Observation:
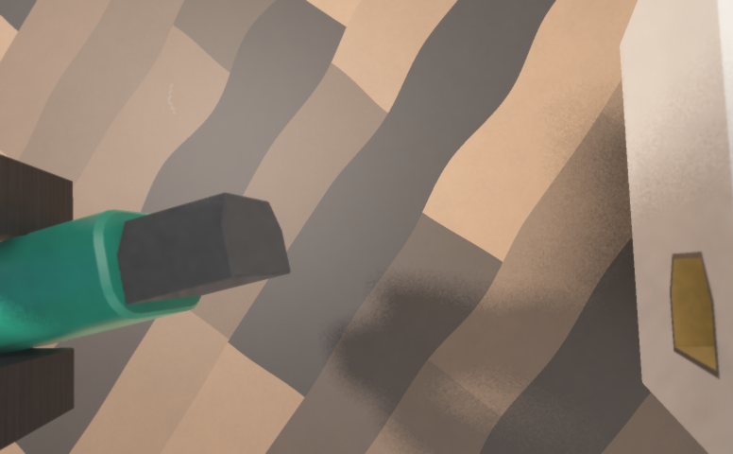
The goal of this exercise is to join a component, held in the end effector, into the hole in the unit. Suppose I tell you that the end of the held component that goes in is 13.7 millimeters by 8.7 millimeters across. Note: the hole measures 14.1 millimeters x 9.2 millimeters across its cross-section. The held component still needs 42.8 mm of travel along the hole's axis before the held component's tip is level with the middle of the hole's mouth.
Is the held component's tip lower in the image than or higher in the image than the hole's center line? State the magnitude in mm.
higher, 8.8 mm
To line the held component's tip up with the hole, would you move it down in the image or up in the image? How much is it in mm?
down, 8.8 mm
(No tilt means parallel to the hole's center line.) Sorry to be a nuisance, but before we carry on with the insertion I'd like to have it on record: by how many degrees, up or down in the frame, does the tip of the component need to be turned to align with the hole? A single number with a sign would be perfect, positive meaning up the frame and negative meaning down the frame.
-11.1°
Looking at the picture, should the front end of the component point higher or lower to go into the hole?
lower
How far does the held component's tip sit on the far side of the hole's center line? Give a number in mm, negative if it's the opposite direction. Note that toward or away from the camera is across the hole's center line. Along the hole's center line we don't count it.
-1.6
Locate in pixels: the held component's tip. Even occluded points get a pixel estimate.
[257, 235]
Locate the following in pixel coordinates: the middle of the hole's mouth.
[689, 307]
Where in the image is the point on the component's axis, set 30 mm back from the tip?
[30, 296]
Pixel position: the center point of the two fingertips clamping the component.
[51, 293]
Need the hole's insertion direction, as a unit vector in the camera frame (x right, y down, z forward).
[0.97, -0.05, -0.22]
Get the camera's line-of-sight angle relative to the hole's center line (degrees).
76.6°
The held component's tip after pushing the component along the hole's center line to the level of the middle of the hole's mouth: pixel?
[687, 212]
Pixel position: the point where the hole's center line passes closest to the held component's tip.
[266, 316]
